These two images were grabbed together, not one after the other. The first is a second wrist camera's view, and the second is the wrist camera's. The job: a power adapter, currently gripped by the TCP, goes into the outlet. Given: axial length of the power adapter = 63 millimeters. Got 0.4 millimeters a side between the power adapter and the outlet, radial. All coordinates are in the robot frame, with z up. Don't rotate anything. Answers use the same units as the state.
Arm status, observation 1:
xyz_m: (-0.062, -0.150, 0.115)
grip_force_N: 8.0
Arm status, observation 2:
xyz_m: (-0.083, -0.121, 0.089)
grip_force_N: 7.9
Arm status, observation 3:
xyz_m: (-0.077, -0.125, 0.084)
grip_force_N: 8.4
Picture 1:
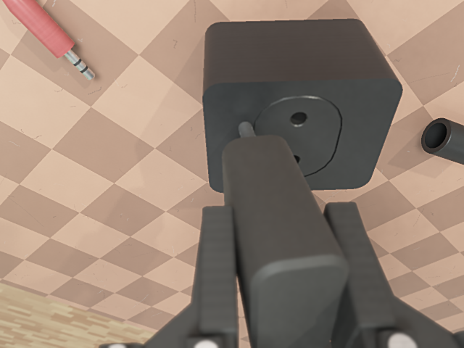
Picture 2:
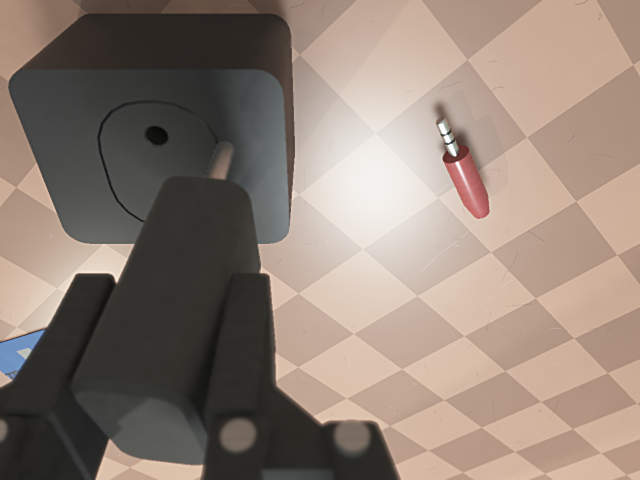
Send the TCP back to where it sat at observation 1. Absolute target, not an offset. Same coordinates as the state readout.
(-0.062, -0.150, 0.115)
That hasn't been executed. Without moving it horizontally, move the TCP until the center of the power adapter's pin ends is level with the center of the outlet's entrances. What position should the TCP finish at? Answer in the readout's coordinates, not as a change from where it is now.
(-0.077, -0.125, 0.080)
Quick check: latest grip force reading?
8.4 N
